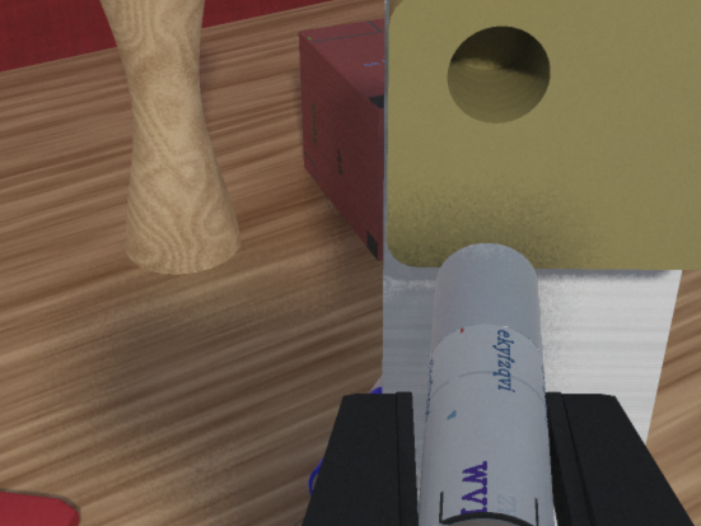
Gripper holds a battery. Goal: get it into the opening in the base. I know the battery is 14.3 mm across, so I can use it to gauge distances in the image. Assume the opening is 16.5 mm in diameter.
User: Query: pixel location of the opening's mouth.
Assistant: (498, 76)
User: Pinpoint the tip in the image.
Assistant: (486, 284)
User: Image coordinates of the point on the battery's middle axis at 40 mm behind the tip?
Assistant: (485, 492)
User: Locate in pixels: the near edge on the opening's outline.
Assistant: (491, 27)
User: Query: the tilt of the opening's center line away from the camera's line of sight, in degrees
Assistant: 23 deg
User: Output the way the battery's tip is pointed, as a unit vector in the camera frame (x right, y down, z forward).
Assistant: [0.09, -0.58, 0.81]
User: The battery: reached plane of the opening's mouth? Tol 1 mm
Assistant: No
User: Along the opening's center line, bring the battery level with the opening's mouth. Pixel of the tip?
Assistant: (471, 164)
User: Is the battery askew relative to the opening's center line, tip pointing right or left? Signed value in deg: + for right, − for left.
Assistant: 4
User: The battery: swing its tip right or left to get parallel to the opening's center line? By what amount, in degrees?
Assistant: Left, 4 deg
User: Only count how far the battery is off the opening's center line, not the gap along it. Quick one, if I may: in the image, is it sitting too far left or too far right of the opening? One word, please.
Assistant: left
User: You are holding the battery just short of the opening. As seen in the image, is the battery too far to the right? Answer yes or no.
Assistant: No
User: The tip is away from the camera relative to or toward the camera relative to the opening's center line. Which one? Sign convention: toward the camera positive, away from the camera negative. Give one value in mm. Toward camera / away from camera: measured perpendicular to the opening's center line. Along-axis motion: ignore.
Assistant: -15
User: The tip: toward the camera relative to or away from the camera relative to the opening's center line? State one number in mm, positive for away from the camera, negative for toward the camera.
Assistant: 15
